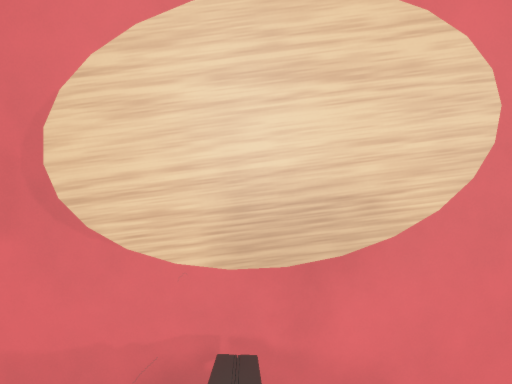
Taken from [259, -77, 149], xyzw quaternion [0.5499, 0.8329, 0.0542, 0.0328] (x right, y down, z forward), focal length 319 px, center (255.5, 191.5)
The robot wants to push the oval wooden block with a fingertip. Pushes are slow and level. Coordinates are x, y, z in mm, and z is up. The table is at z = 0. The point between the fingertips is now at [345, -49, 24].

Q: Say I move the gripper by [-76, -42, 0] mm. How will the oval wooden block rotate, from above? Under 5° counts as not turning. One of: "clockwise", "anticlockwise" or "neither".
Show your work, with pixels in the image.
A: The push goes from [236, 367] to [213, 162].
In the image, it goes mostly up.
The center of mass is at [267, 137].
The push's line passes left of the center of mass.
Pushing up, left of the center of mass, turns it clockwise.
Answer: clockwise

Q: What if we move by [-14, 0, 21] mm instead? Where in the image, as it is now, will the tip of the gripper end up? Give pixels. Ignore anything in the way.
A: [248, 373]

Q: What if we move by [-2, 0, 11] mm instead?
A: [237, 382]
